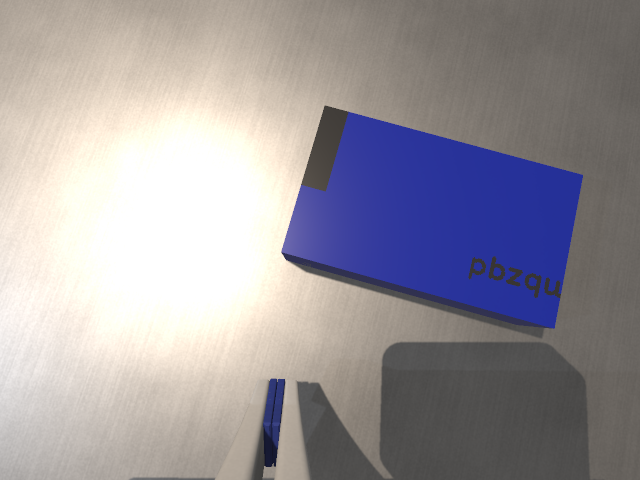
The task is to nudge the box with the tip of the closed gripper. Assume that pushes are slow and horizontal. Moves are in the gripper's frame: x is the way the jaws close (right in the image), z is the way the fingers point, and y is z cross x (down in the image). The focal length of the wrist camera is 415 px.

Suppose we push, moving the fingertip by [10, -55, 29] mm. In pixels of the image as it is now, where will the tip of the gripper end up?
[314, 190]

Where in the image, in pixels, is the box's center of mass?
[425, 220]

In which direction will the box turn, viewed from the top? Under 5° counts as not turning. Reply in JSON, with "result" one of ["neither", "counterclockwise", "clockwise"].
{"result": "clockwise"}
